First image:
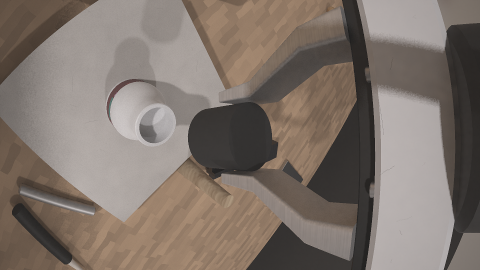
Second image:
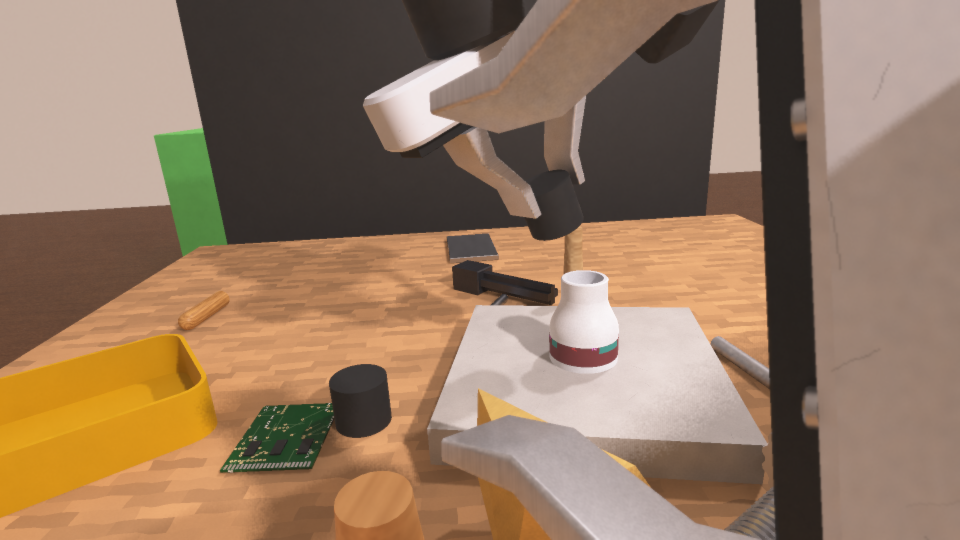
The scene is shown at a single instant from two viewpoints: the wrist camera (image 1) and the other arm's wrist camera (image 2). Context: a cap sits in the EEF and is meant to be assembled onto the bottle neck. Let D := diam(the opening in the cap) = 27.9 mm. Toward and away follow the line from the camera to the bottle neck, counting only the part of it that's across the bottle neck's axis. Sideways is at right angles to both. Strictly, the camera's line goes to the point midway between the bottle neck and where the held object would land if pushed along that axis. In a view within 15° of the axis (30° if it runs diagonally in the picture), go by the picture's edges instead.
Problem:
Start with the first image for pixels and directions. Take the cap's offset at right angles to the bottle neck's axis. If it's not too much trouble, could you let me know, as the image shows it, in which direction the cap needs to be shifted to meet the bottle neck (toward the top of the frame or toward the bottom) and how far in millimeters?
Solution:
Toward the bottom of the frame, 11.4 mm
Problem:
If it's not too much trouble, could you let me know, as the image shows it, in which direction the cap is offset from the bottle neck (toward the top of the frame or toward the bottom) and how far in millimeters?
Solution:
Toward the top of the frame, 11.4 mm
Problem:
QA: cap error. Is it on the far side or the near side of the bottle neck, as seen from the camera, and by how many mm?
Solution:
Far side, 16.1 mm
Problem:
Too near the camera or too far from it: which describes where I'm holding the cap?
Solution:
Too far from it.
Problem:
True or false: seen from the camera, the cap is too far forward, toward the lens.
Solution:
False
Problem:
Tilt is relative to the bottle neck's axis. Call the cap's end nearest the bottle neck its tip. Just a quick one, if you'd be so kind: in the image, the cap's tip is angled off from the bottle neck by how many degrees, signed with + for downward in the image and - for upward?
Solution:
+21°
